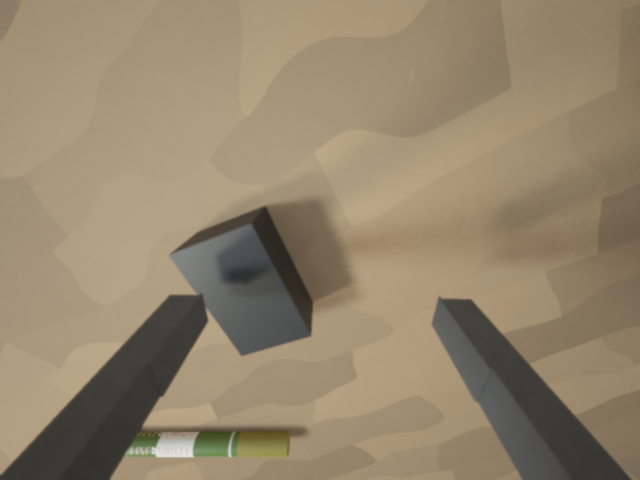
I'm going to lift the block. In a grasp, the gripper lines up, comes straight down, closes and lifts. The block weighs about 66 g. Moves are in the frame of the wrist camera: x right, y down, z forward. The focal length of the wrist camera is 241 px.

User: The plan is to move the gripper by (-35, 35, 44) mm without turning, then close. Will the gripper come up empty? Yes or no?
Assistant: Yes

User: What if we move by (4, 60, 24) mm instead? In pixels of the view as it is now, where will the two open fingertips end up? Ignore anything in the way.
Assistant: (235, 411) and (420, 414)

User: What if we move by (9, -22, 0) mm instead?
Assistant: (227, 253) and (455, 256)

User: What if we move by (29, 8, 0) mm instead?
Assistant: (276, 326) and (504, 330)

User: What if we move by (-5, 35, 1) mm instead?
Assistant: (194, 390) and (420, 394)

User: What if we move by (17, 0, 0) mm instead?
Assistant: (248, 307) and (476, 310)
